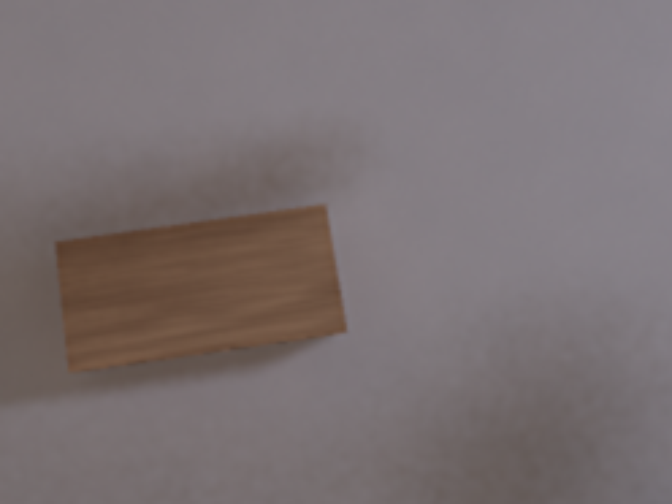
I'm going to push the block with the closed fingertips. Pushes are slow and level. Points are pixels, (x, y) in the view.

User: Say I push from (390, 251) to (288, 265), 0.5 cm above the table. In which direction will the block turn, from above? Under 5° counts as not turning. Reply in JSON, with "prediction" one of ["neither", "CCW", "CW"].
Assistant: {"prediction": "neither"}
